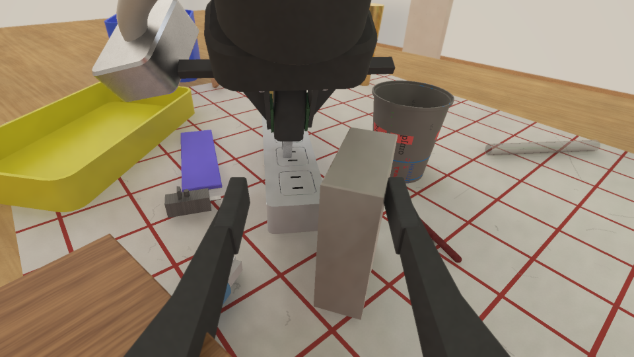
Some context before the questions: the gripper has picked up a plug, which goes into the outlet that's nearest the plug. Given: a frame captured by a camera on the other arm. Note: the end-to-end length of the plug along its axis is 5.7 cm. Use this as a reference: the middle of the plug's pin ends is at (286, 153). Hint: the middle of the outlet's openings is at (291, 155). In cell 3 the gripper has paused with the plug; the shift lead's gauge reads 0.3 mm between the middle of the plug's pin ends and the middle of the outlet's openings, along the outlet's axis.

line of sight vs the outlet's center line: 60°
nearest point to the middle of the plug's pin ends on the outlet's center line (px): (291, 155)
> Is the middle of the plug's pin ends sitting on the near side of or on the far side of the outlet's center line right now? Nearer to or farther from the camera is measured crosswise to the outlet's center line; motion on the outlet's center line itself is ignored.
far side
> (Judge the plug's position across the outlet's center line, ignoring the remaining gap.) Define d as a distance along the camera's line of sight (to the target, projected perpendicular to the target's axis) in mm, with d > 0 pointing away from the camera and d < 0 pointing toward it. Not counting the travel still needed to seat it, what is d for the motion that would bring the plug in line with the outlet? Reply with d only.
-3.5
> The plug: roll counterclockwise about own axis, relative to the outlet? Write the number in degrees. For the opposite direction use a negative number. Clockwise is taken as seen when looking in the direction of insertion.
0
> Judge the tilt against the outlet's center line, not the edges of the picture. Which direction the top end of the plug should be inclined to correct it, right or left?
It should be inclined to the left.
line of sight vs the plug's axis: 61°
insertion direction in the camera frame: [-0.04, 0.83, 0.55]
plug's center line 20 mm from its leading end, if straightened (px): (286, 128)
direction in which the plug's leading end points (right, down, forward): [-0.09, 0.83, 0.55]
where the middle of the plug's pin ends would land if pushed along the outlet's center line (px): (286, 153)
